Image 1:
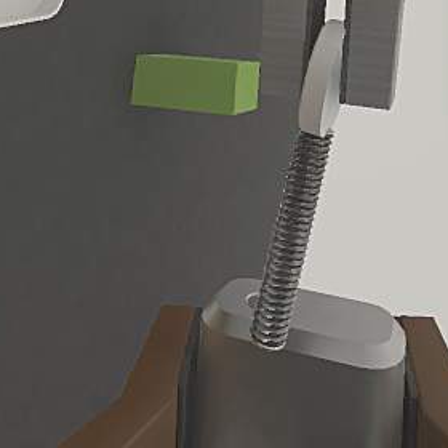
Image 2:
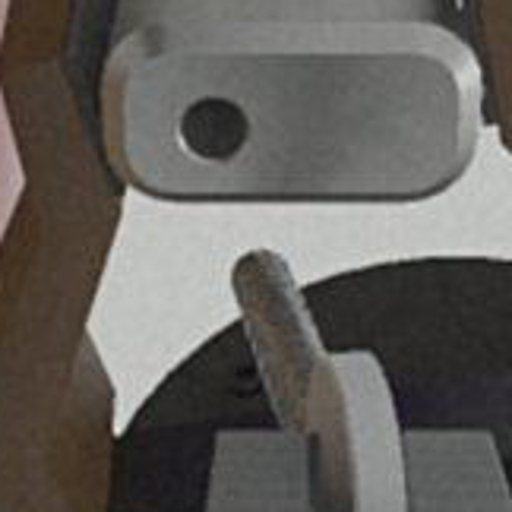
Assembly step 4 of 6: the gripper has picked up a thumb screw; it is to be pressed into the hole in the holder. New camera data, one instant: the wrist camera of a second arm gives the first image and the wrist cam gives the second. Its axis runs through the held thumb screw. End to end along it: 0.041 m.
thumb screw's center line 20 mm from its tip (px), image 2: (308, 402)
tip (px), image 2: (259, 274)
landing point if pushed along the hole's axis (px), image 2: (259, 267)
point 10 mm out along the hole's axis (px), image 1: (270, 227)
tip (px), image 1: (266, 339)

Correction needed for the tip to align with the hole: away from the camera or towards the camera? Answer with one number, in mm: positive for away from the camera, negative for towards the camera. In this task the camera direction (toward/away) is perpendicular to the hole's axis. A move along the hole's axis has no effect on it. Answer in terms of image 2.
-11.9
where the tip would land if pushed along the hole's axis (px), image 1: (265, 350)

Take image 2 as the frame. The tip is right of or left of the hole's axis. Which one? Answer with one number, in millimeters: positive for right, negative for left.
+3.9

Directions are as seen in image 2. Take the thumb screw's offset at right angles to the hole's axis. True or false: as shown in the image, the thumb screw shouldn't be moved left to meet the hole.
False
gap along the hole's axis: 1.2 mm
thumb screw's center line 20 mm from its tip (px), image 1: (305, 177)

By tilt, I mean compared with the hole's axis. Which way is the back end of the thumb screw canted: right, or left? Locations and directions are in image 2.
It's canted right.

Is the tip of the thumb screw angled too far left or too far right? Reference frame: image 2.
Too far left

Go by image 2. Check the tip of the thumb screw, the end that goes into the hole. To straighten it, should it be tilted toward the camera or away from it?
Toward the camera

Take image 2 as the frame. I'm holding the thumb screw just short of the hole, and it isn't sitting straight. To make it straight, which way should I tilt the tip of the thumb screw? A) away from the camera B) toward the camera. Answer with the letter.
B
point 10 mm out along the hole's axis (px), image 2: (210, 186)
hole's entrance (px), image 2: (214, 130)
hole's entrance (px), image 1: (264, 301)

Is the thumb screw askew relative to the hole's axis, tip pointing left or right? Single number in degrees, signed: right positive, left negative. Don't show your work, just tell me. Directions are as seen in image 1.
-10

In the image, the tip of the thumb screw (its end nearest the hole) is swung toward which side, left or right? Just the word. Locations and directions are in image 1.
left
